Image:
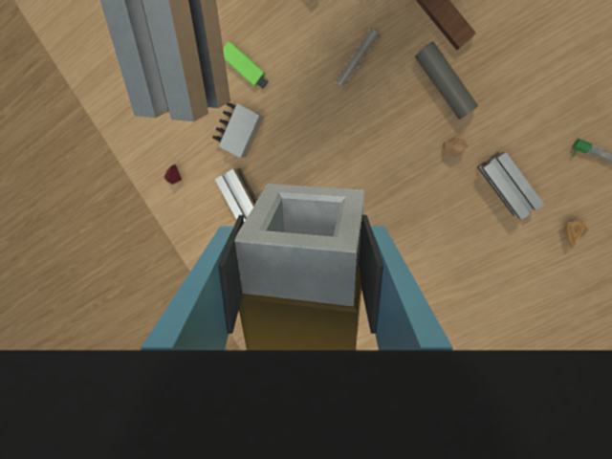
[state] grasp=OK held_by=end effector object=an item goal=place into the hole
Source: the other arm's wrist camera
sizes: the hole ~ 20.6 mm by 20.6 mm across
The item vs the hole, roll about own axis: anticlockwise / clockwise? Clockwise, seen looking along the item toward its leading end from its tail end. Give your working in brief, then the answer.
Across its leading end, its midline runs from [157, 105] to [213, 110]
Matched to the hole, that would run from [154, 107] to [216, 109]
So it's rolled about 9° clockwise
So: clockwise
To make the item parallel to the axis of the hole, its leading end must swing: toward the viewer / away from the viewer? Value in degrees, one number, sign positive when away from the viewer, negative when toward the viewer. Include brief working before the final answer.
Leading end at [184, 108]
20 mm back along its center line: [168, 33]
If it were straight, that would be at [168, 33]
The difference has a component of 0.0 px away from the viewer
At about 0.64 px/mm, that's 0.0 / 0.64 = 0.0 mm
Its tail end leans asin(0.0 / 20) = 0° that way
So: 0
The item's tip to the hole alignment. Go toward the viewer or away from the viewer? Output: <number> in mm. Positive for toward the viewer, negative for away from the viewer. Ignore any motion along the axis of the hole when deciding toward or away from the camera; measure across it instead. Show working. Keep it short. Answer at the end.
Leading end at [184, 108], hole at [305, 212]
Gap along the axis ≈ 30.2 mm
Pushed straight in, it lands at [203, 196]
Its miss has a component of 28.1 px away from the viewer
Scale that way ≈ 1.52 px/mm
Offset = 28.1 / 1.52 = 18.5 mm
So: 18.5
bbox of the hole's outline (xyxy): [264, 194, 341, 233]
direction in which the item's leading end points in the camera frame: [0.03, 0.82, 0.57]
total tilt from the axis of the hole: 0°
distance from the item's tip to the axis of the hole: 37.2 mm
